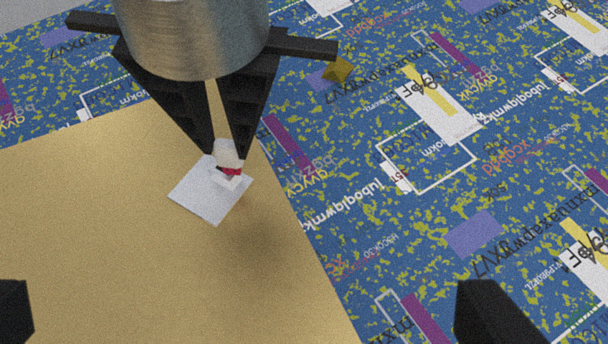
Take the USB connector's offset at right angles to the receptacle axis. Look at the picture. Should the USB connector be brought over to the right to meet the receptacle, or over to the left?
left
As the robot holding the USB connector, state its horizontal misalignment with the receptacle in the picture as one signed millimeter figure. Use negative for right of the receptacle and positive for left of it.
-5 mm
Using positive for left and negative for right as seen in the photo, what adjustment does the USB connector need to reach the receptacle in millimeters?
+5 mm
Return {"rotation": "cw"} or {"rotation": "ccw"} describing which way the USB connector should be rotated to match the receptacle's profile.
{"rotation": "cw"}
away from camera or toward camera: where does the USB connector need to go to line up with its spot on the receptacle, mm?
away from camera, 6 mm
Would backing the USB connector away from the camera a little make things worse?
No
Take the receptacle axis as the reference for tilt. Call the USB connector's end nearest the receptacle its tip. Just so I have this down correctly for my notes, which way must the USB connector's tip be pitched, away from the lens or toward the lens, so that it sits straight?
Away
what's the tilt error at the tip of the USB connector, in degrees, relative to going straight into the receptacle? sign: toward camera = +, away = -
+3°
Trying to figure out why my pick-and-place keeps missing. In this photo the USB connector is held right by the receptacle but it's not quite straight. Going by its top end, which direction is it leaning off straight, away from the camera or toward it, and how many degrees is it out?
Away from the camera, 3°
